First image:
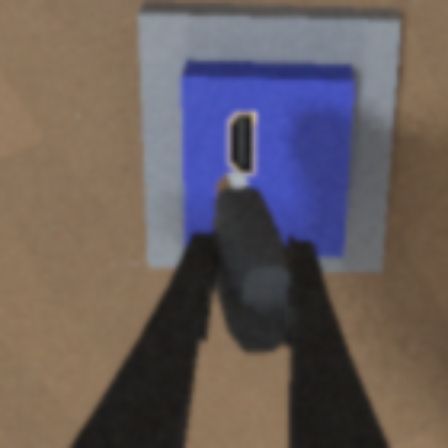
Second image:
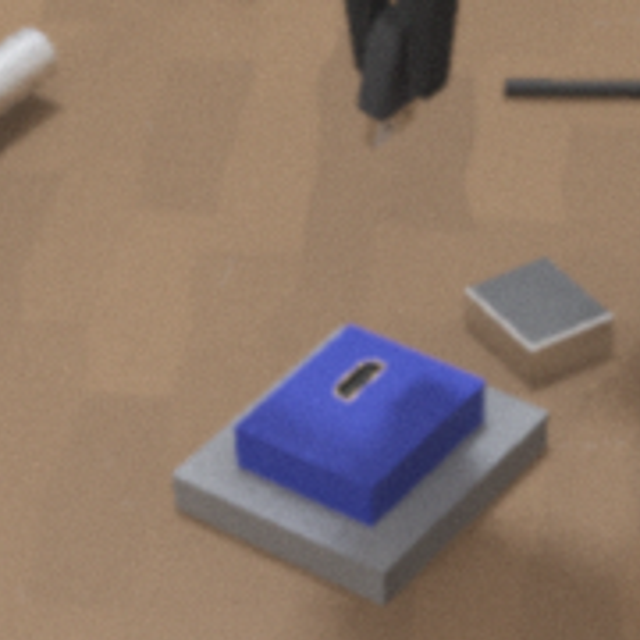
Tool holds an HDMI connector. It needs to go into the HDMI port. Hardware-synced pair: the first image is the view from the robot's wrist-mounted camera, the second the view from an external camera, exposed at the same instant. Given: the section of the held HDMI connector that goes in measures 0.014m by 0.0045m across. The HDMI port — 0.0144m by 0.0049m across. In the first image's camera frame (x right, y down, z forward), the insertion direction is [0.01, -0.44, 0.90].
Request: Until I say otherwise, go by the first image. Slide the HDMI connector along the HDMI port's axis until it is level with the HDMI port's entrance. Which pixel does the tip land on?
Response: (242, 88)

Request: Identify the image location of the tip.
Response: (227, 208)

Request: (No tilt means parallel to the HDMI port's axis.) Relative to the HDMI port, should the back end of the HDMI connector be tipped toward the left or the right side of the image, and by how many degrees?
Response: Toward the left side, 13 degrees

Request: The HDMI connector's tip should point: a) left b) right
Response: b

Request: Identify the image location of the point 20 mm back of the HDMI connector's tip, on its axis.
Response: (248, 268)

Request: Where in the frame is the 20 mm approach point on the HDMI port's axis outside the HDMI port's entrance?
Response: (237, 181)

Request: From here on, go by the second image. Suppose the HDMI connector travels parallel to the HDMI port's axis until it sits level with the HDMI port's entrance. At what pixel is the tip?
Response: (391, 349)

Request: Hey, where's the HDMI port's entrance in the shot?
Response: (358, 378)

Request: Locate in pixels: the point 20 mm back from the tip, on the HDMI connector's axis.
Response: (400, 55)

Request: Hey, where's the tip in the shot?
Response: (386, 130)

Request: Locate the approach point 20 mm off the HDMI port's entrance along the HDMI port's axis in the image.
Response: (355, 307)

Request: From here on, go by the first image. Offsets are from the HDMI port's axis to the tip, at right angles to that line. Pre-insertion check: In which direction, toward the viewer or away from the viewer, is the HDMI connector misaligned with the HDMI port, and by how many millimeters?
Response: Toward the viewer, 13.0 mm

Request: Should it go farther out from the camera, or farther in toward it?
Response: Farther out from the camera, 13.0 mm.

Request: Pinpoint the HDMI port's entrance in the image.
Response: (241, 143)
